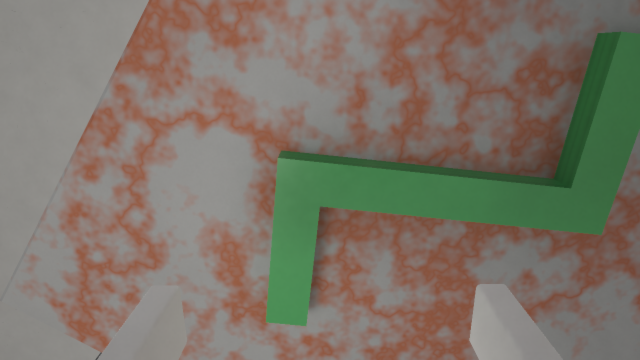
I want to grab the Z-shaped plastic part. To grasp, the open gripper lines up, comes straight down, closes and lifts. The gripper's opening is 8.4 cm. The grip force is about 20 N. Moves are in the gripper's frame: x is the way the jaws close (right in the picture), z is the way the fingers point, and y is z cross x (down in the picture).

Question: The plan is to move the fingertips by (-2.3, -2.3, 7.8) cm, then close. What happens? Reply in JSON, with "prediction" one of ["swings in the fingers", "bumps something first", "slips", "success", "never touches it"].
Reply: {"prediction": "bumps something first"}

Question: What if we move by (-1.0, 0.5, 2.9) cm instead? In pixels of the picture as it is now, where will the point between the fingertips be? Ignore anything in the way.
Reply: (299, 273)

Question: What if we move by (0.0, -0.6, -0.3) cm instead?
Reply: (327, 299)

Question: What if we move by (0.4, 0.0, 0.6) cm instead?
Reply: (341, 300)
